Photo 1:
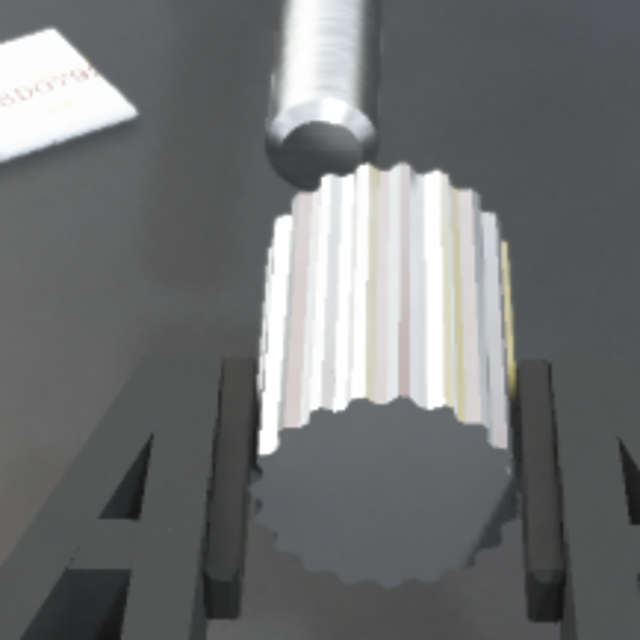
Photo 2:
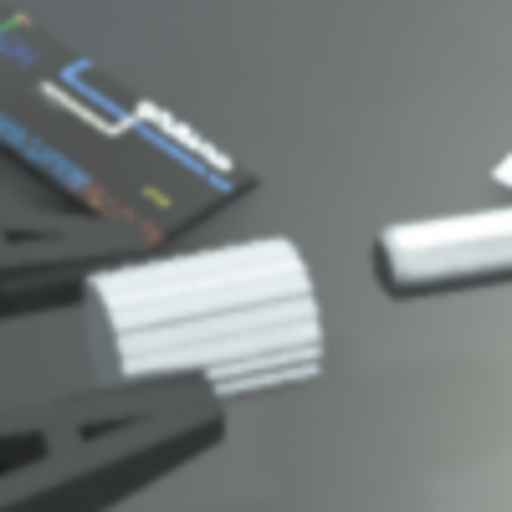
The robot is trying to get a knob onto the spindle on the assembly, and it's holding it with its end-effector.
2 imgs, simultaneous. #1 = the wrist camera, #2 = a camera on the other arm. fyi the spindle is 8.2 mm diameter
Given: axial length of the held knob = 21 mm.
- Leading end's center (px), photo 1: [388, 257]
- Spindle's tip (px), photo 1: [321, 155]
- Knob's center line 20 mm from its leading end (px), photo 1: [385, 480]
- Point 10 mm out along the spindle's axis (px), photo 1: [316, 239]
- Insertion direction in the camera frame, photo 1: [0.00, -0.49, 0.87]
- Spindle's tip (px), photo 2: [382, 265]
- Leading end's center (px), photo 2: [294, 311]
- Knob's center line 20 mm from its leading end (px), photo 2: [114, 349]
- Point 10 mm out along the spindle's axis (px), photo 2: [297, 279]
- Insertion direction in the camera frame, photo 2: [0.96, -0.15, 0.25]
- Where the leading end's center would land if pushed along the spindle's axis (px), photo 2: [399, 294]
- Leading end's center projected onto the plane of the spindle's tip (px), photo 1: [390, 153]
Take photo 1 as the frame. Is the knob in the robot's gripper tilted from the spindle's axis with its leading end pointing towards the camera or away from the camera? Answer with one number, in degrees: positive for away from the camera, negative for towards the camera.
-3
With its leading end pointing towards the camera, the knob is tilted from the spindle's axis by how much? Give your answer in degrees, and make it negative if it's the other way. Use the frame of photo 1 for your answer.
3
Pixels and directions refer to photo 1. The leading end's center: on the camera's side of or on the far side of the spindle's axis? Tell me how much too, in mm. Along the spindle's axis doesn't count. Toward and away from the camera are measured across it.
0 mm
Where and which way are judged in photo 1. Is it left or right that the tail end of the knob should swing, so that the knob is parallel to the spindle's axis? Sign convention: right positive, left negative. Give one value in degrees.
0
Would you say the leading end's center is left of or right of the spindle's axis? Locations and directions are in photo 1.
Right
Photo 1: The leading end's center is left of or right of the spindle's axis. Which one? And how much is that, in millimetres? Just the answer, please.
Right, 5 mm
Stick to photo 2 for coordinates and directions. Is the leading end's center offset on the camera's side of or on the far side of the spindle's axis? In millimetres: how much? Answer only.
Camera's side, 4 mm
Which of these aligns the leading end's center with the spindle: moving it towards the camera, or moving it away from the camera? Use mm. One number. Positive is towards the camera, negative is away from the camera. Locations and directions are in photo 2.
-4
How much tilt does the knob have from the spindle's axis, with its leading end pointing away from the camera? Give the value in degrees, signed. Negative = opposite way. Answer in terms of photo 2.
-2
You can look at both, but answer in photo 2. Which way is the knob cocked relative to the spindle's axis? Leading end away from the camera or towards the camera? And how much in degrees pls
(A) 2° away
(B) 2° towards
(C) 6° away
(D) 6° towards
B
